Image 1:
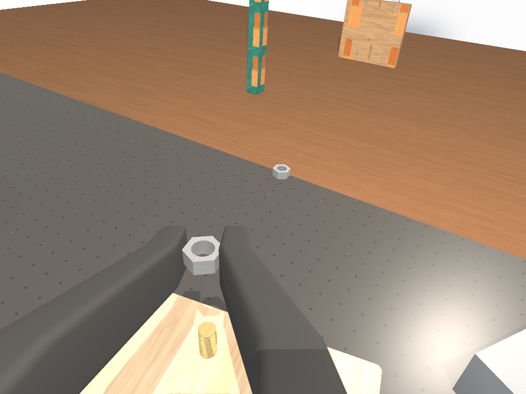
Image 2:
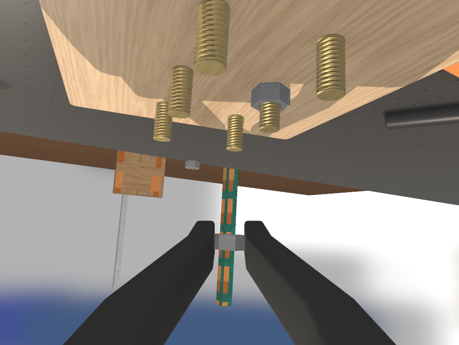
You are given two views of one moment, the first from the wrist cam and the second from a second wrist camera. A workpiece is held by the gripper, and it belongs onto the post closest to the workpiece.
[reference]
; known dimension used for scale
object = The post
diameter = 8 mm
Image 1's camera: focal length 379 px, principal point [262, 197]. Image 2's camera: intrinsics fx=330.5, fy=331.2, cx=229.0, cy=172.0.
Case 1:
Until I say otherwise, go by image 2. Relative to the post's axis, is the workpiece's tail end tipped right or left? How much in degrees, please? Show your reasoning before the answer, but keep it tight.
Leading end at [229, 234]
10 mm back along its center line: [228, 256]
If it were straight, that would be at [228, 256]
The difference has a component of 0.0 px left
At about 2.22 px/mm, that's 0.0 / 2.22 = 0.0 mm
Its tail end leans asin(0.0 / 10) = 0° that way
Final answer: 0°
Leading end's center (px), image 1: [203, 262]
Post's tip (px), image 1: [207, 328]
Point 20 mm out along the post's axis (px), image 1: [205, 297]
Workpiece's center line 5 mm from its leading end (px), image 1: [203, 252]
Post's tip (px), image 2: [234, 149]
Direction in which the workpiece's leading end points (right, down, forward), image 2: [0.05, -0.98, 0.17]
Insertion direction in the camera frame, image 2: [0.05, -0.98, 0.17]
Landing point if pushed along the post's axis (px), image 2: [234, 149]
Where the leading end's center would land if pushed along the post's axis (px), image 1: [207, 328]

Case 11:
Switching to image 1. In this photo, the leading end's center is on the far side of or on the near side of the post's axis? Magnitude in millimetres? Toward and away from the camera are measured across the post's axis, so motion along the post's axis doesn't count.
0.1 mm to the far side
